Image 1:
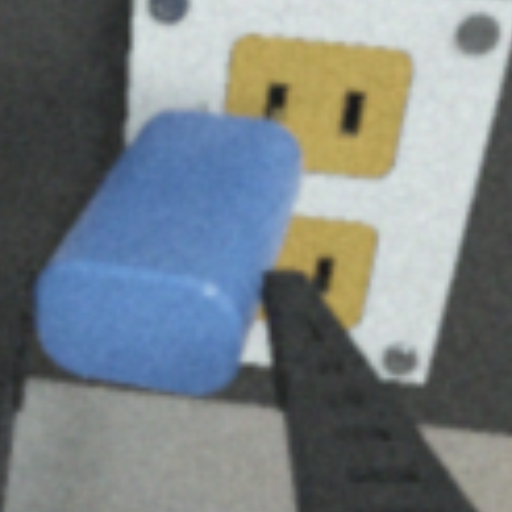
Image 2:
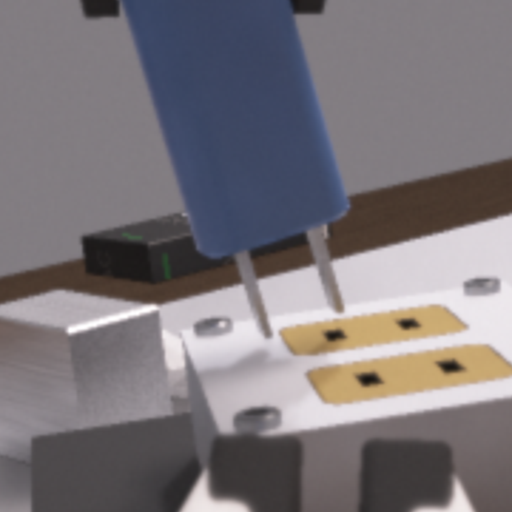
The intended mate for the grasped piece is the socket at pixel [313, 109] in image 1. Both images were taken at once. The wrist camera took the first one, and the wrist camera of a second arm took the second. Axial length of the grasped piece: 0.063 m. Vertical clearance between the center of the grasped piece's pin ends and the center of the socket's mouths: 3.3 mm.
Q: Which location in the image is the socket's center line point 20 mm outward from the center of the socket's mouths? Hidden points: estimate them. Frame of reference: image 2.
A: [357, 213]

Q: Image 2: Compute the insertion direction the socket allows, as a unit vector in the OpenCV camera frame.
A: [0.11, 0.98, 0.16]

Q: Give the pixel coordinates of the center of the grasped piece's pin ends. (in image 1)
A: [240, 120]

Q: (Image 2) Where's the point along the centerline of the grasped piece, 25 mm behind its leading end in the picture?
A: [259, 181]

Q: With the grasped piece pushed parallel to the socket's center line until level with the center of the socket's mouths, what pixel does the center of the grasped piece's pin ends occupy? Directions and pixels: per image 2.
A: [304, 342]

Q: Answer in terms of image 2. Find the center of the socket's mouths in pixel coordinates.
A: [371, 329]

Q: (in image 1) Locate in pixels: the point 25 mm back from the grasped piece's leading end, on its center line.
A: [206, 189]

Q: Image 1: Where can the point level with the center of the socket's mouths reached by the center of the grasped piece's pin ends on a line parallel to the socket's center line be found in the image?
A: [241, 112]

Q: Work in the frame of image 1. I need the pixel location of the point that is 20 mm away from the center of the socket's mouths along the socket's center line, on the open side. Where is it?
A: [315, 165]

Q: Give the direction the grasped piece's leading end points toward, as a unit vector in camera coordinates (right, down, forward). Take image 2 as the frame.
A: [0.27, 0.95, 0.18]

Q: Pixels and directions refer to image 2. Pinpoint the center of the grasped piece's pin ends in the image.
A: [302, 323]

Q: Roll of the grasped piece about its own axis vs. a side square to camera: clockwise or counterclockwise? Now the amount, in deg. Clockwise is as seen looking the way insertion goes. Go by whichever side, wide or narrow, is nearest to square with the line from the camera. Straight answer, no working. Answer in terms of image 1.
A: 21.8° counterclockwise

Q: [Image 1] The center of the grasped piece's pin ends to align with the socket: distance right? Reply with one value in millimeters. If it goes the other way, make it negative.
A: +12
